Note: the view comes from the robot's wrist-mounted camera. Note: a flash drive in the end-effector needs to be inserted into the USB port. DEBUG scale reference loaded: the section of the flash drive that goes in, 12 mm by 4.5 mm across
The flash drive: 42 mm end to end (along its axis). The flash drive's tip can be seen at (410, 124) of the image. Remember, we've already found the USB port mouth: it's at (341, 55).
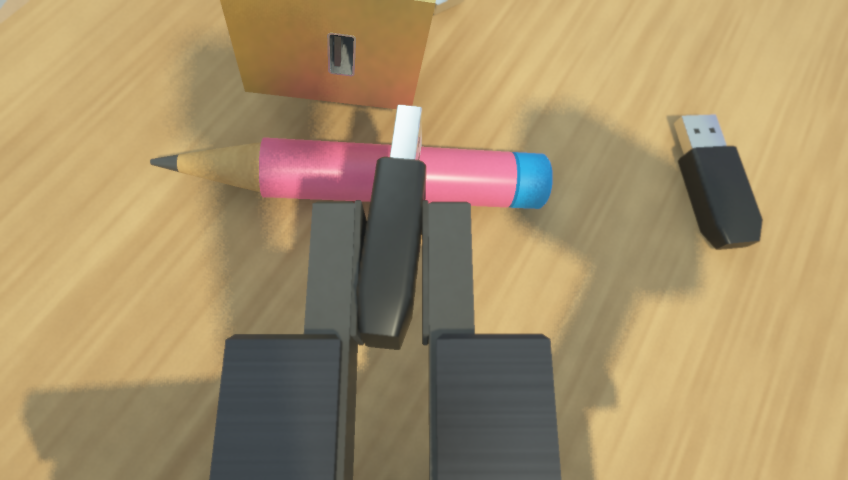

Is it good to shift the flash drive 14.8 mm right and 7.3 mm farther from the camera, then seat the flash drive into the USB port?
Not yet. That move goes the wrong way. Tilt the flash drive's back end 4° right and 2° farther from the camera, pivoting on its tip. Twist it 8° clockwise, as seen from its back end. Move the flash drive 14.8 mm left and 7.3 mm farther from the camera. Then guide it straight in.
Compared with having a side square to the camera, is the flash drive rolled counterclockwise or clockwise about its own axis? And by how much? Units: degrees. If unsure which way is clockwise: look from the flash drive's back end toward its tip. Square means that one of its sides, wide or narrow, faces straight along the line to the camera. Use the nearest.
5° counterclockwise
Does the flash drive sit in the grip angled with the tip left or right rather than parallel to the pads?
Right
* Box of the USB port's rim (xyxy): [329, 33, 353, 75]
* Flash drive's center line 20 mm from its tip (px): (397, 218)
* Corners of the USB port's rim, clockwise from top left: (329, 33), (353, 37), (352, 75), (330, 72)
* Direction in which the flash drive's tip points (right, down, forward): [0.10, -0.92, 0.39]
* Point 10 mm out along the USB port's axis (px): (337, 95)
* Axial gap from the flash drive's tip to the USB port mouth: 19.7 mm
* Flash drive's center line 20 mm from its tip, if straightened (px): (405, 221)
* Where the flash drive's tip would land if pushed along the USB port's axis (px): (414, 40)
